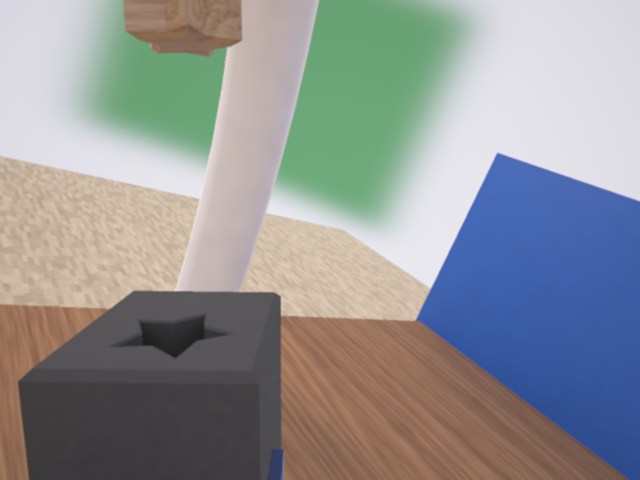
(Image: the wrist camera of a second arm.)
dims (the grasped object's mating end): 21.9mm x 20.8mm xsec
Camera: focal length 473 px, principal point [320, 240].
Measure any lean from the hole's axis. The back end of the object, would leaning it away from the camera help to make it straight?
No
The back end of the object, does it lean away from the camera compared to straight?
Yes
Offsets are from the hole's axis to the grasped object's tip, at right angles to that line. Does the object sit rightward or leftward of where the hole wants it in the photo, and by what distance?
Rightward, 4.7 mm
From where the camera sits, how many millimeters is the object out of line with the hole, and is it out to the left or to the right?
4.7 mm, to the right
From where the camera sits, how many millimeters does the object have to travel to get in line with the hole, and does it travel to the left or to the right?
4.7 mm, to the left
